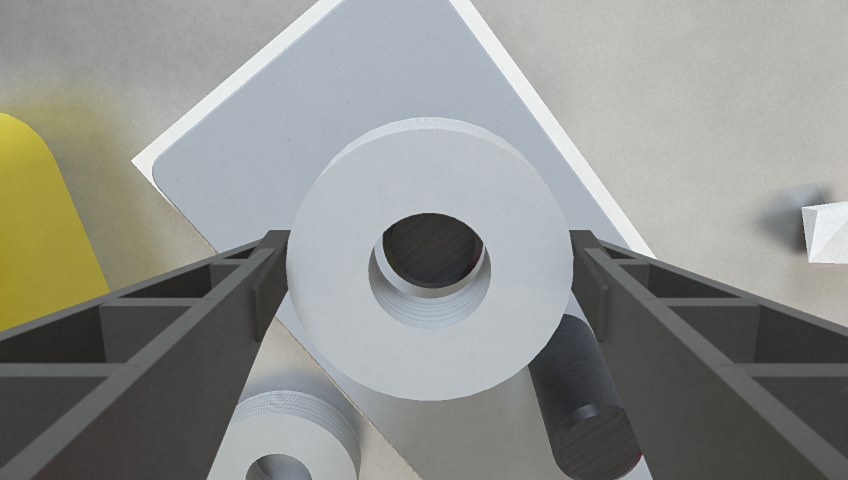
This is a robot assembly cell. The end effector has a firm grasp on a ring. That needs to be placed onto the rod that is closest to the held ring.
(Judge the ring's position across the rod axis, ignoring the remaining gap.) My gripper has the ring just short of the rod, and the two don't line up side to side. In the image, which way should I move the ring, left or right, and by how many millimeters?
Right, 0.7 mm
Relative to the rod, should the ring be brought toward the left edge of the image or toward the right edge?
It should be brought toward the right edge.
